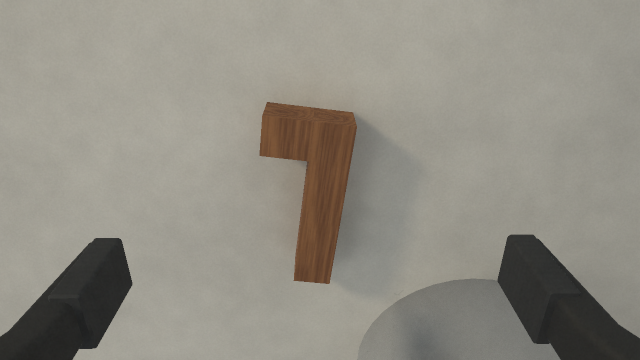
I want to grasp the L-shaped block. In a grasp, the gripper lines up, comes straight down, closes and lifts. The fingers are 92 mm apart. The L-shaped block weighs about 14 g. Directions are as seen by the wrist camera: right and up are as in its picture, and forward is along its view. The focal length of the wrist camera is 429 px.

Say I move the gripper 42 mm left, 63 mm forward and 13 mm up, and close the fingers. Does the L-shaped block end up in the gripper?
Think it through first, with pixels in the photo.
Open fingertips: (92, 198) and (327, 196)
Their height above the table: 13 mm
Way in: a finger hits the L-shaped block at (342, 185).
Answer: No

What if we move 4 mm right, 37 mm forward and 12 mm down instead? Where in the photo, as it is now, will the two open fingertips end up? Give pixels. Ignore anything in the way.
(190, 277) and (466, 274)

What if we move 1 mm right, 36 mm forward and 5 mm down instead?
(181, 254) and (459, 251)
